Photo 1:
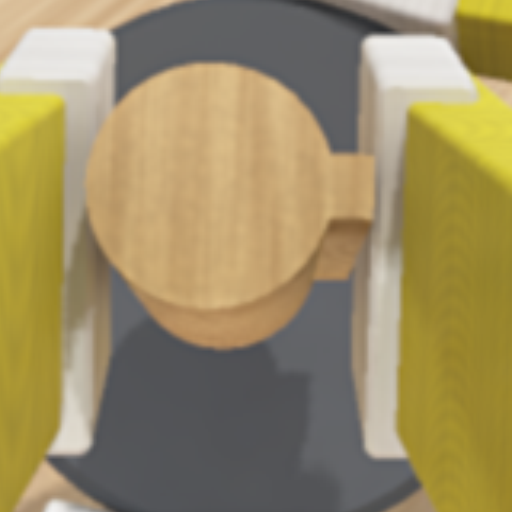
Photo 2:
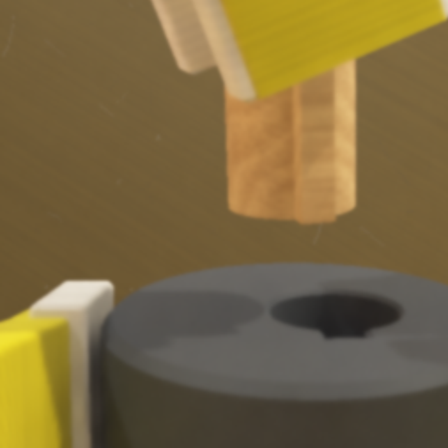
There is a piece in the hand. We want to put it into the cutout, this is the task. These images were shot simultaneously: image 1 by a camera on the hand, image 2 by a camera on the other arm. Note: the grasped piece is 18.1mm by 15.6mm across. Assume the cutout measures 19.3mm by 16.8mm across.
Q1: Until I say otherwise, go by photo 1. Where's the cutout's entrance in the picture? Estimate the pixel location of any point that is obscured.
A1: (243, 214)

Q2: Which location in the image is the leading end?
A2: (224, 254)

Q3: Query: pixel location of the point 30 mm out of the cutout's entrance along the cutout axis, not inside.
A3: (245, 155)

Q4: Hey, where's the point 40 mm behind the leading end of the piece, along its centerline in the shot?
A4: (212, 194)

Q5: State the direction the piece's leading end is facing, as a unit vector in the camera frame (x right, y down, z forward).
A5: [-0.05, 0.21, 0.98]

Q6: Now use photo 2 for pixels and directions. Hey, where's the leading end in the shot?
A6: (292, 205)

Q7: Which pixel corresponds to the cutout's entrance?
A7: (334, 309)

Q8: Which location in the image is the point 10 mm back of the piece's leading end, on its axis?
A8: (290, 124)

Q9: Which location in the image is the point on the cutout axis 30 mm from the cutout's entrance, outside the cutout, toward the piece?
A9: (342, 72)

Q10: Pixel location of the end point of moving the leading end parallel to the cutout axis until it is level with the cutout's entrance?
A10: (290, 308)

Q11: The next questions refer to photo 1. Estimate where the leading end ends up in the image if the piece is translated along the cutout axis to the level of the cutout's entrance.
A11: (224, 274)

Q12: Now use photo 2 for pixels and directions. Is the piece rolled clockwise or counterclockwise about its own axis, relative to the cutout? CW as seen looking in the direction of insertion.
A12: Counterclockwise

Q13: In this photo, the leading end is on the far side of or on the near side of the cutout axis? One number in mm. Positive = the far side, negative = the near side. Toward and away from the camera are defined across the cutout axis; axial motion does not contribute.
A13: -0.3

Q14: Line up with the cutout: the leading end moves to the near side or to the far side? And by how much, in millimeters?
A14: Far side, 0.3 mm

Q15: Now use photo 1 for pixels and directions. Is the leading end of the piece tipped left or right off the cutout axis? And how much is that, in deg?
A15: Right, 1 deg
